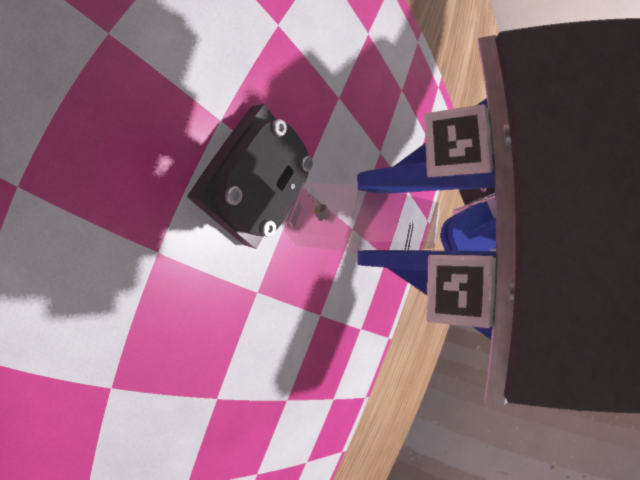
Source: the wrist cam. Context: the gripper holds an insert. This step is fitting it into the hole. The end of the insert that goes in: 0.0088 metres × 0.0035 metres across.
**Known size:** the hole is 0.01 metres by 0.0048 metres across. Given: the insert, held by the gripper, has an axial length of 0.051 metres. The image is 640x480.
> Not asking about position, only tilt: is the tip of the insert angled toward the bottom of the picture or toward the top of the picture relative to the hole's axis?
Down
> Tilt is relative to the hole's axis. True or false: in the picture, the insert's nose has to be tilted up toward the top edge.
True
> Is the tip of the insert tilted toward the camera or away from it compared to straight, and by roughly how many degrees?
Toward the camera, 13°
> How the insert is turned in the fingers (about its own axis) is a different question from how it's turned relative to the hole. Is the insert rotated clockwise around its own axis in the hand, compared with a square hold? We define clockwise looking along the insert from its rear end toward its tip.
Yes
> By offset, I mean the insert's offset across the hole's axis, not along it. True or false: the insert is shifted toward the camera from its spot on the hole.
True
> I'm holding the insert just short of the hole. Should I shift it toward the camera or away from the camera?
I should shift it away from the camera.
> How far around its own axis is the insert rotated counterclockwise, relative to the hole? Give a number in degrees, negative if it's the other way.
0
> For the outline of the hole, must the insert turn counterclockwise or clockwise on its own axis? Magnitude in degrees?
0°
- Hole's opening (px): (285, 177)
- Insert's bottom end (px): (285, 213)
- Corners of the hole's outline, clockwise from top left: (288, 163), (294, 171), (282, 192), (275, 184)
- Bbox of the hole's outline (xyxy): [275, 163, 294, 192]
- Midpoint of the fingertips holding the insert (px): (363, 220)
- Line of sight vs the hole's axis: 45°
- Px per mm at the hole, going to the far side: 1.9
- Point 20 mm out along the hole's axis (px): (327, 181)
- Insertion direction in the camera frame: [-0.77, -0.18, 0.61]
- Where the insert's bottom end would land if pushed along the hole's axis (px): (268, 210)
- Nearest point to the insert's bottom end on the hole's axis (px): (302, 179)
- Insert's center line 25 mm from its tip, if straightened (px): (344, 223)
